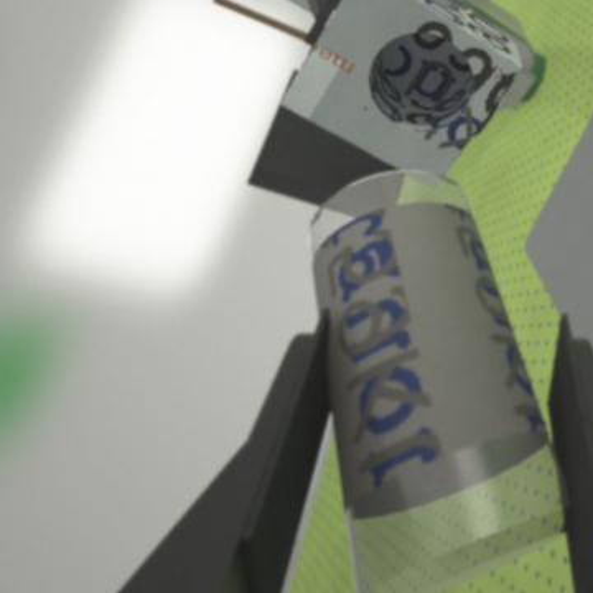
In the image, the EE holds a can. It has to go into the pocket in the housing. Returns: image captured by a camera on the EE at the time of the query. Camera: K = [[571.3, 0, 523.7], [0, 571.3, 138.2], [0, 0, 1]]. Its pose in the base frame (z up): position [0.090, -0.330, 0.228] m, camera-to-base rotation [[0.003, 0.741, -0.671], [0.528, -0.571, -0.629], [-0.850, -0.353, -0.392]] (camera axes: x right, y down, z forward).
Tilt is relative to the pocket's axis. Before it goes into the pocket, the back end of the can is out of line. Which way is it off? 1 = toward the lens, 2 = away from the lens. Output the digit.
2
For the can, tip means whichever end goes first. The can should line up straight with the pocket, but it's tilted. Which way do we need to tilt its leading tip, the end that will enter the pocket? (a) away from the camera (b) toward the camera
a
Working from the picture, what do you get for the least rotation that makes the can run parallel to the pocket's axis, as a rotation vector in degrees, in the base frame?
[8, -25, 15]
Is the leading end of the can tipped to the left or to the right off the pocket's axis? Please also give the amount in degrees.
22.6 deg left
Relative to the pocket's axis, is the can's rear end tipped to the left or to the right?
right
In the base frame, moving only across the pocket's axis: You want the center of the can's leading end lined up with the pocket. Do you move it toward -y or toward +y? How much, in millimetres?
2.4 mm +y
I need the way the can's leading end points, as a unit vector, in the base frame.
[-0.94, -0.12, 0.31]
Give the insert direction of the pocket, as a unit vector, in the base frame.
[-0.91, -0.38, -0.15]
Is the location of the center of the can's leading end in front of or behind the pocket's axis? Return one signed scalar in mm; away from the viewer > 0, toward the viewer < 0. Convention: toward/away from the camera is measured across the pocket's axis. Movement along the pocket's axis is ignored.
2.7
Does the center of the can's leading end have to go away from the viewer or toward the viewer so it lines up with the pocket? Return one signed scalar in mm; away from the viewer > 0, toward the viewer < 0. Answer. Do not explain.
-2.7
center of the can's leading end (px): (389,212)
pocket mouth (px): (422,83)
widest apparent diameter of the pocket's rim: 105 px
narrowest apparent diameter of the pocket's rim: 97 px
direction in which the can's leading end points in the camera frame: [-0.33, -0.74, 0.59]
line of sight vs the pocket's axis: 19.1 deg
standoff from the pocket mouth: 63.0 mm
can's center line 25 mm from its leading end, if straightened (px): (364,309)
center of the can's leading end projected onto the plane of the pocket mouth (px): (419,92)
